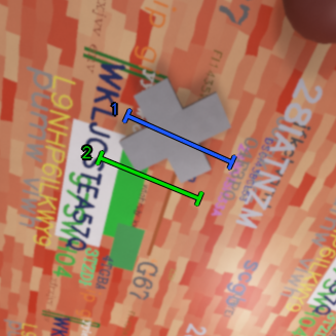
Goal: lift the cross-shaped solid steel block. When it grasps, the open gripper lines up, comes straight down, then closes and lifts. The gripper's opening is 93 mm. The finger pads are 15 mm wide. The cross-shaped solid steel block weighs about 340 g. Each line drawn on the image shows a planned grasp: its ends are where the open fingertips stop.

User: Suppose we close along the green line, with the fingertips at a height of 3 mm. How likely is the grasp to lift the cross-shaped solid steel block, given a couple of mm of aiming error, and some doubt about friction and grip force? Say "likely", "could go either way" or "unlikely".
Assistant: unlikely
